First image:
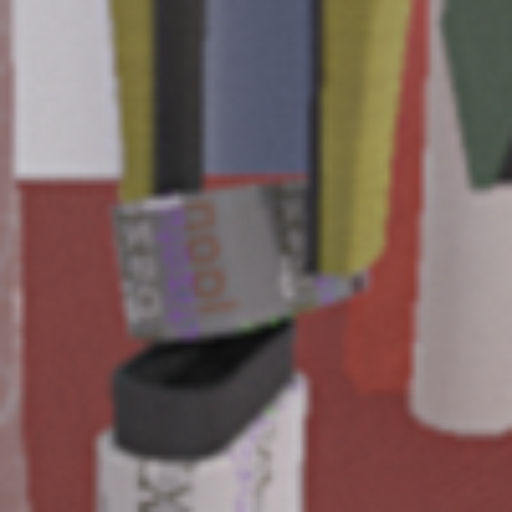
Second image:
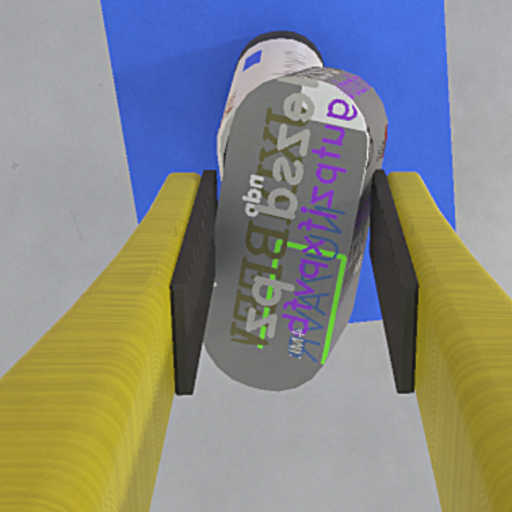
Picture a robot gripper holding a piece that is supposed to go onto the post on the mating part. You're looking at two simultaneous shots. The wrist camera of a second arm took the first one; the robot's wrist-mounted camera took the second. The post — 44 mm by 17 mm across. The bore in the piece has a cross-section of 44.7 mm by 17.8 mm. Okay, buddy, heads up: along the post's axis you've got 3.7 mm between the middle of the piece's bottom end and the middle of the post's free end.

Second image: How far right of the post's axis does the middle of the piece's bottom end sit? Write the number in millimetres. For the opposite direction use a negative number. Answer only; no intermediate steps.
+4.3
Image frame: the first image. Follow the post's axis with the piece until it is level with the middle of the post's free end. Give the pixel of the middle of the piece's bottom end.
(255, 335)
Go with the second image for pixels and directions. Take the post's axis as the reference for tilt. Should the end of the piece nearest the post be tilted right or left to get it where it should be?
left
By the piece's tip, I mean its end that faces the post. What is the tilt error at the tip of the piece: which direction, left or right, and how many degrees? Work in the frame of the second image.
Right, 14°
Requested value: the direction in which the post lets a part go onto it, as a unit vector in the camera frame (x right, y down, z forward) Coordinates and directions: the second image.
[-0.02, -0.34, 0.94]
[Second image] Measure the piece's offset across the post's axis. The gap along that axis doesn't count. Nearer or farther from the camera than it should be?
nearer
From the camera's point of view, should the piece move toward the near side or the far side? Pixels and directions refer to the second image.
Toward the far side.
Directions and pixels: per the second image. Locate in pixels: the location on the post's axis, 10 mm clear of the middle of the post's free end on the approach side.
(284, 267)
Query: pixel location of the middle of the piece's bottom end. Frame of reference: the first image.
(256, 312)
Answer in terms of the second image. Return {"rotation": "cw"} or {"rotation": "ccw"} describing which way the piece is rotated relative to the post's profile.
{"rotation": "cw"}
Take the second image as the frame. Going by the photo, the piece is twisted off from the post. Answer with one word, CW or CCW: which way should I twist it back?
CCW
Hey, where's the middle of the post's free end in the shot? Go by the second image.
(284, 244)
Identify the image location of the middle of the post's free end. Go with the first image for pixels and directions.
(209, 344)
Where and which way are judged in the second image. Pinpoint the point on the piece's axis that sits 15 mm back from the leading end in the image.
(287, 233)
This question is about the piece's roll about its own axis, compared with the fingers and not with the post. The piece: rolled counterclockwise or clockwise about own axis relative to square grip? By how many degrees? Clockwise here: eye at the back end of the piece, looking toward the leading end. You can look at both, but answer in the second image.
Clockwise, 10°
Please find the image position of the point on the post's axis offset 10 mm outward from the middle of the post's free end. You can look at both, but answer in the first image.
(210, 279)
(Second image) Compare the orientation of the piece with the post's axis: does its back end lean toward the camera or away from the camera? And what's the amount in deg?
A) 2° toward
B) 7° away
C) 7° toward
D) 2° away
C
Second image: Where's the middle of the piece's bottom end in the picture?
(310, 211)
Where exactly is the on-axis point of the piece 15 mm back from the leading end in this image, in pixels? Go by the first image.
(242, 214)
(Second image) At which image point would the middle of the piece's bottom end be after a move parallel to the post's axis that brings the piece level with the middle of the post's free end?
(309, 204)
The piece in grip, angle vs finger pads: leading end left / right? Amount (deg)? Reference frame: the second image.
Right, 14°
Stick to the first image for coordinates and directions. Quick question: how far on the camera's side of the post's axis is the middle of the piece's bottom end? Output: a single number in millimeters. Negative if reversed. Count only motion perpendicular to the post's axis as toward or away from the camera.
-4.5
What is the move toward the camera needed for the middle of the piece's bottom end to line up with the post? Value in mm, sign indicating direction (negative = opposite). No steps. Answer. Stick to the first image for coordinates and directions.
+4.5
